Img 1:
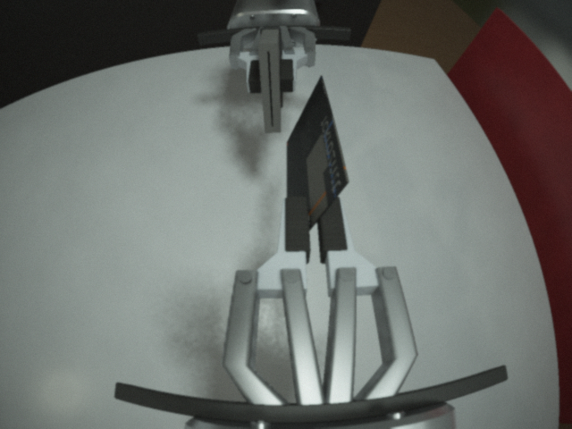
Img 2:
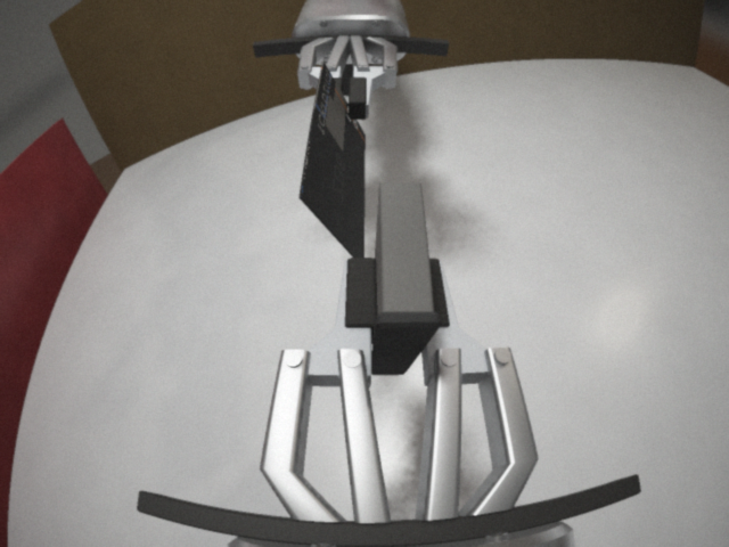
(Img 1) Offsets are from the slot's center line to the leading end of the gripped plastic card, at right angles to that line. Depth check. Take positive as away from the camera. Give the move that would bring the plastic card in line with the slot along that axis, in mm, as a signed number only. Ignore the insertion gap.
-10.3
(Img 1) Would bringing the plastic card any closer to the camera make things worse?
No
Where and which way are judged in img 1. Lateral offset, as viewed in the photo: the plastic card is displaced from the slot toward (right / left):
Right
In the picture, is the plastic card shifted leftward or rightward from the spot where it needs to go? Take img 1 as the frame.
It's shifted rightward.
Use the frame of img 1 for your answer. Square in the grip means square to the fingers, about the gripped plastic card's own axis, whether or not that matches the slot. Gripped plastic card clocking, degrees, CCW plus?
-22°
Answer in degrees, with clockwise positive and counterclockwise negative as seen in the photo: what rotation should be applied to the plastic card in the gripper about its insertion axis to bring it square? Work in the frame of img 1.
-22°
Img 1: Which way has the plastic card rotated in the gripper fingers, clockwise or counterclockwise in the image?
Clockwise
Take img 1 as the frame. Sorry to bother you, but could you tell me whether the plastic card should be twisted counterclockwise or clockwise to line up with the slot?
Counterclockwise
